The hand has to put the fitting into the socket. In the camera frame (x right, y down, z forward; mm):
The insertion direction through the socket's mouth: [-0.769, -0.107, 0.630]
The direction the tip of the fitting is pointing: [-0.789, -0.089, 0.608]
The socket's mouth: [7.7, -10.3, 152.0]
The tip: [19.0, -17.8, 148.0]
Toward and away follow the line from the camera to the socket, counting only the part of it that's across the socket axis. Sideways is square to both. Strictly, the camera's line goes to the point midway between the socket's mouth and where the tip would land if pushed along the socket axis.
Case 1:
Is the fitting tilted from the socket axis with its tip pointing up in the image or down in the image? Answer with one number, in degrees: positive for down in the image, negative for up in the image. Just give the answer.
1
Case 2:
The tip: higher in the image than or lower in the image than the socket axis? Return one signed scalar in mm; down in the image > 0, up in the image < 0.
-8.4
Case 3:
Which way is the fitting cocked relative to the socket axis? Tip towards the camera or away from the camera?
Towards
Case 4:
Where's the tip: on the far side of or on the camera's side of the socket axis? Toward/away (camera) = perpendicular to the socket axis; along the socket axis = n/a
Far side
